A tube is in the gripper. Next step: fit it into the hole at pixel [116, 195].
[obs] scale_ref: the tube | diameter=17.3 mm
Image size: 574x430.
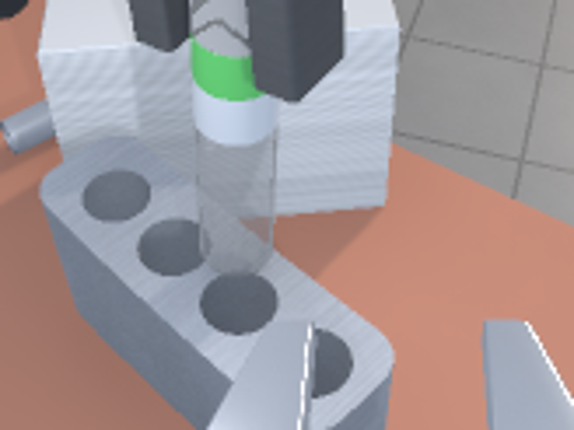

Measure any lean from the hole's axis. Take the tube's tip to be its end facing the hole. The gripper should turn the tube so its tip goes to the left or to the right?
So the tip goes to the right.

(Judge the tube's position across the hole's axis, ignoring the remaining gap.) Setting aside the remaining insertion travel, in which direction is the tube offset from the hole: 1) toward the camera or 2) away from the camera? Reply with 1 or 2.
1

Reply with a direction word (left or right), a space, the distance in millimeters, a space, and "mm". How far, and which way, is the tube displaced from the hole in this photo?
right 27 mm

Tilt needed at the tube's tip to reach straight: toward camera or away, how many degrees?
Toward, 4°

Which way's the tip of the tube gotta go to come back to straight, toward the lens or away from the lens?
Toward
